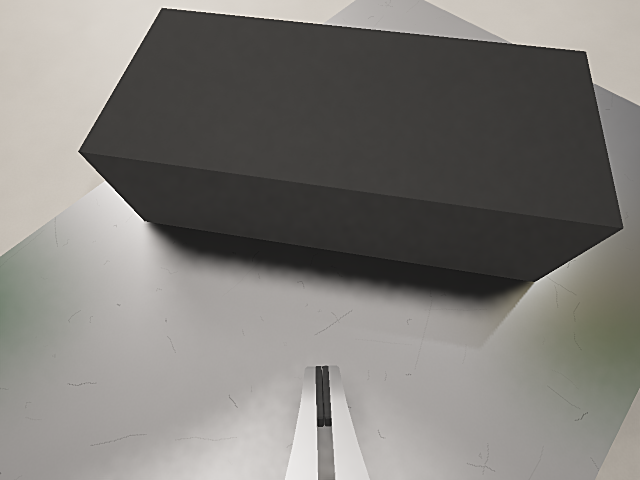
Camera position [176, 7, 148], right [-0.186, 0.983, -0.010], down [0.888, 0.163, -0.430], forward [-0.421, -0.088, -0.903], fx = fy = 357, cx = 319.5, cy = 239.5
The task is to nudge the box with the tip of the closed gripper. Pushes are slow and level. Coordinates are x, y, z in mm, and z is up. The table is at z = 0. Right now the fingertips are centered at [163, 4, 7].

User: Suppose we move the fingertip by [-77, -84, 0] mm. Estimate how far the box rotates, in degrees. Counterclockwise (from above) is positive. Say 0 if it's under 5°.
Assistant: -15
